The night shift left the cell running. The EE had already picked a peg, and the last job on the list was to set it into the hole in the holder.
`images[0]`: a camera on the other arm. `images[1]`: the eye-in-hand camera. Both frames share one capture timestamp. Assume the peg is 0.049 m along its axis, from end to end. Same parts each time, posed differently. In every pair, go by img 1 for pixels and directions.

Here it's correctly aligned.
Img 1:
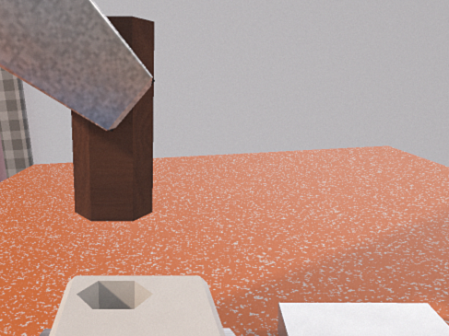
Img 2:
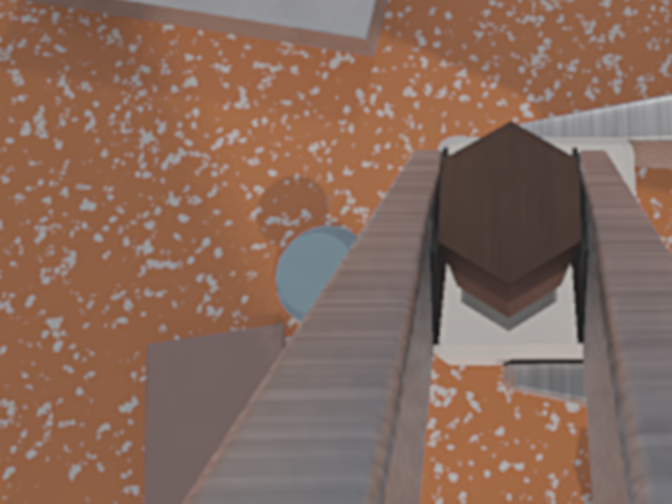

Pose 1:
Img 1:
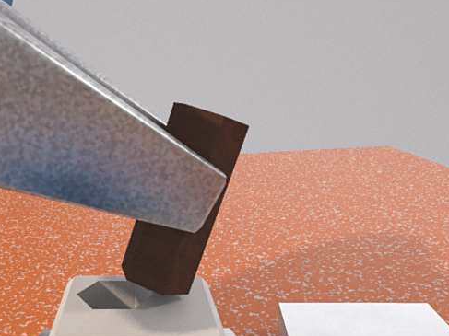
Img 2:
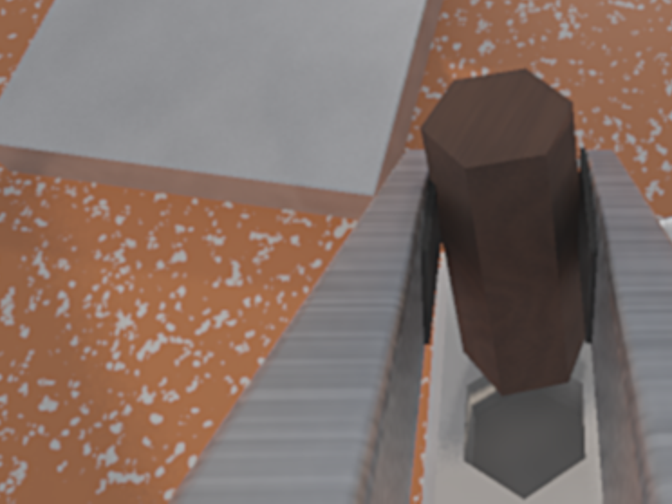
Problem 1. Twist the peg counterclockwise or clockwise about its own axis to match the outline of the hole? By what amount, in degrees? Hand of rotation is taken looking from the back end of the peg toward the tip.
20 degrees counterclockwise

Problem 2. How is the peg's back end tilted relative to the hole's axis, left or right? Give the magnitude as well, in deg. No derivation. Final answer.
18 degrees right

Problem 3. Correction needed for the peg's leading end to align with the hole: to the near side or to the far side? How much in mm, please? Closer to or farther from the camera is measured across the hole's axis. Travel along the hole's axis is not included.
0.5 mm to the far side

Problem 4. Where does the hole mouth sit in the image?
(114, 294)

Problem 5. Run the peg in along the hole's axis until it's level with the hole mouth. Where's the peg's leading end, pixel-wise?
(153, 294)

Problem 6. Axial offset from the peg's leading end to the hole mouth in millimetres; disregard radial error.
4.7 mm
